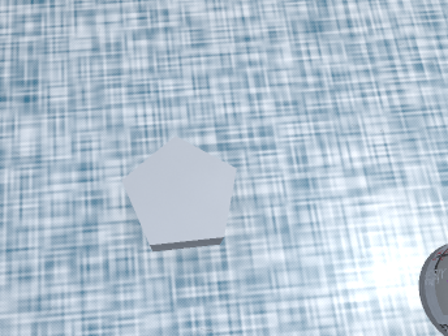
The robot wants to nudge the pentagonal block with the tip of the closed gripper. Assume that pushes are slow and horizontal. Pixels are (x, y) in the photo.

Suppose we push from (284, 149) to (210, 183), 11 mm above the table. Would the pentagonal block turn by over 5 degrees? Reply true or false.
false
